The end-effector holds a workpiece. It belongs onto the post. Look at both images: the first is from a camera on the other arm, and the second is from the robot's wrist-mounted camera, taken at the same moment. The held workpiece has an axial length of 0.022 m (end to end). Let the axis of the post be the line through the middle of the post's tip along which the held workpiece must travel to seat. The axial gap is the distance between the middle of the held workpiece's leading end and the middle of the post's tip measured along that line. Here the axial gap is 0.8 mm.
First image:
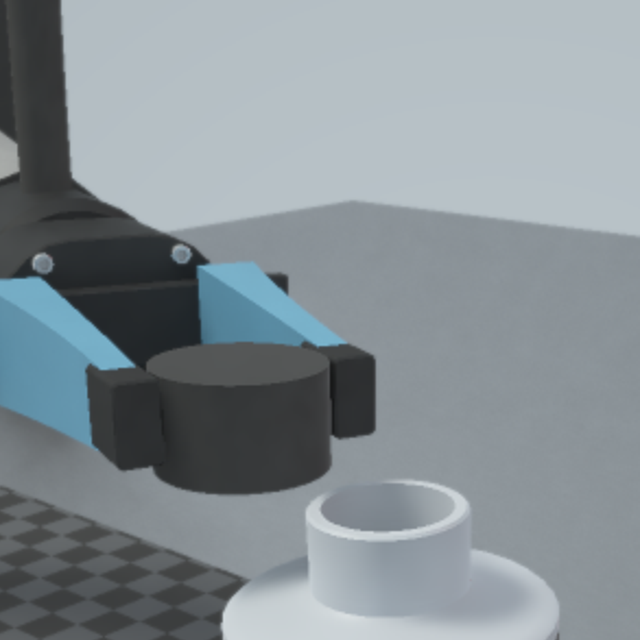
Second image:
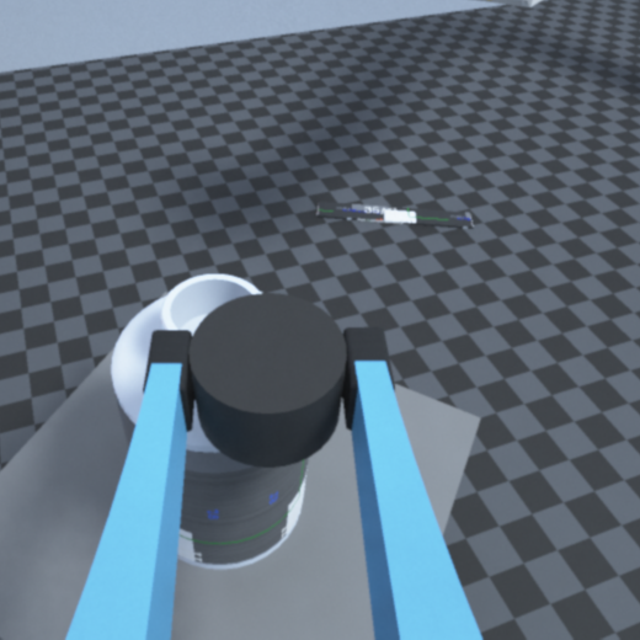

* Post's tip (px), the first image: (388, 506)
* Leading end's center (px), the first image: (243, 466)
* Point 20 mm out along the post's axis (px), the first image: (384, 405)
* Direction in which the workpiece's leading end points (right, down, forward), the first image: [-0.02, 0.93, 0.36]
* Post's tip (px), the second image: (213, 308)
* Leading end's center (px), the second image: (268, 404)
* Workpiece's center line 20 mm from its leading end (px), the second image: (267, 352)
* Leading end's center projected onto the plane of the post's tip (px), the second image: (268, 406)
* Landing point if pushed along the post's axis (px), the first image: (243, 470)
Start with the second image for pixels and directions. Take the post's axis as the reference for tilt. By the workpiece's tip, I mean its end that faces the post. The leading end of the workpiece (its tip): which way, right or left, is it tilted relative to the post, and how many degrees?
Right, 2.1°
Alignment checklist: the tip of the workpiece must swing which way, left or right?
left
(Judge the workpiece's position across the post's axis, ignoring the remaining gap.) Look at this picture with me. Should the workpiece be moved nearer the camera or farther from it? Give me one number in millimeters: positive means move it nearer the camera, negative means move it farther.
-34.8 mm
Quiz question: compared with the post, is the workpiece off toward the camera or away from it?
Toward it
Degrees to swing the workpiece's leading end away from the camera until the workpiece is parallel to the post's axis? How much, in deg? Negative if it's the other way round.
-0.1
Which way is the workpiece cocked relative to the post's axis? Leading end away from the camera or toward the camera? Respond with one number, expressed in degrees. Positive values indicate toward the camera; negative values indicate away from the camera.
-0.1
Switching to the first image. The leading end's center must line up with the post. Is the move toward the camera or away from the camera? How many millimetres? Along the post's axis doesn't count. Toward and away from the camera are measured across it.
Toward, 25.5 mm
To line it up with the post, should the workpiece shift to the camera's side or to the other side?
the camera's side
